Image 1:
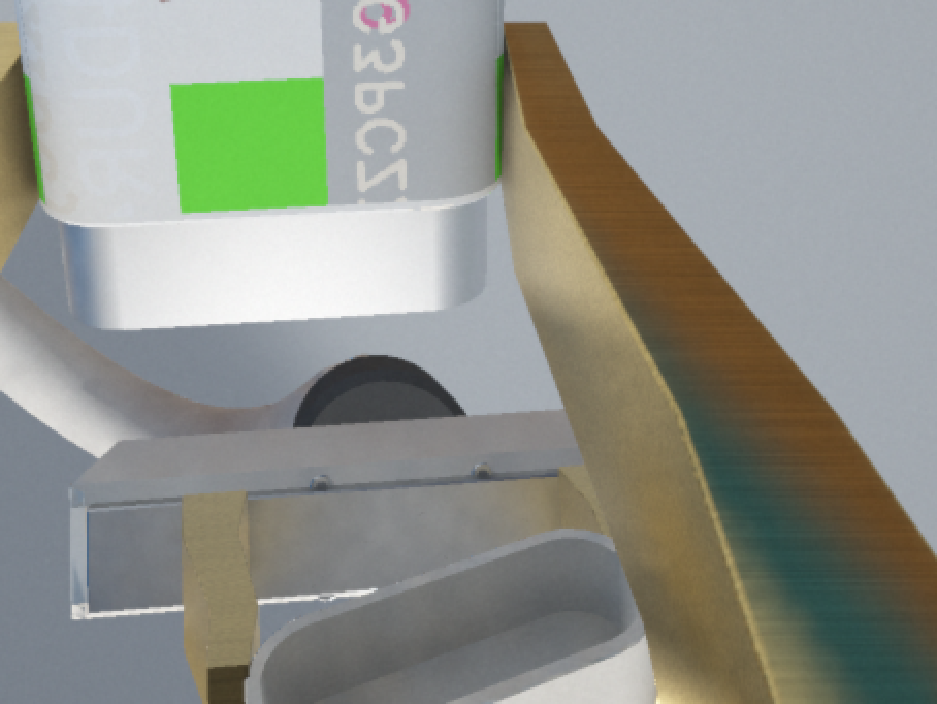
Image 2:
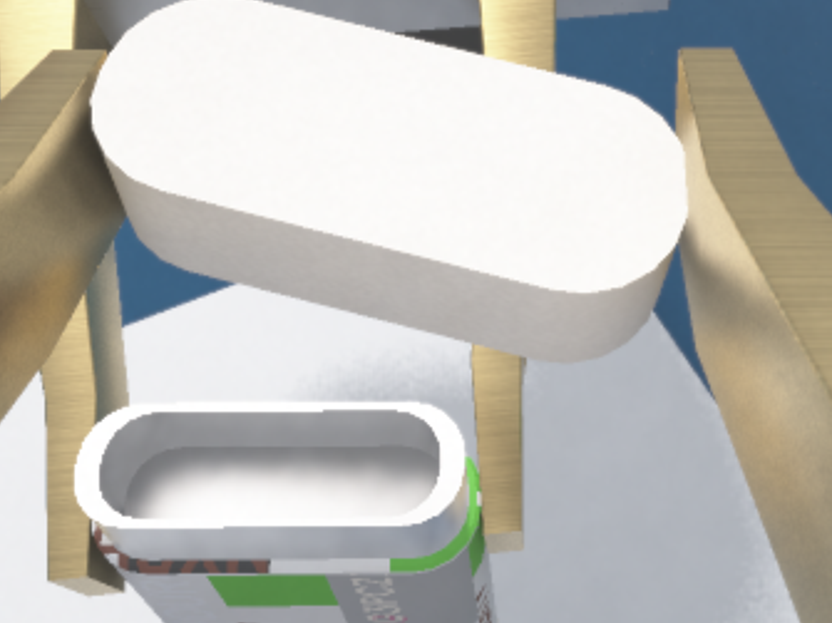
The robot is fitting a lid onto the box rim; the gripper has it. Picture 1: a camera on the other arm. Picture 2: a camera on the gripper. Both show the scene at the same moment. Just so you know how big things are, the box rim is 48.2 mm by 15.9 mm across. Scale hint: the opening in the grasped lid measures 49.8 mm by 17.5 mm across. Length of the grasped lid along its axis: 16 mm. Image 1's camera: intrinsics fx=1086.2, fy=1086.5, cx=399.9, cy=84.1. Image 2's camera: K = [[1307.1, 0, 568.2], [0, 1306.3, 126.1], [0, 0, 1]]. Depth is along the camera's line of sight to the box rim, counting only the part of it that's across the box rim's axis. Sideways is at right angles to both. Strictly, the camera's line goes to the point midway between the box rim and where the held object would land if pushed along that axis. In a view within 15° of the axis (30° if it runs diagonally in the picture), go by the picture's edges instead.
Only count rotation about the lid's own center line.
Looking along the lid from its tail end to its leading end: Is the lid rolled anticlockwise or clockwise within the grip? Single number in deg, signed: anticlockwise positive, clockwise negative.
-14
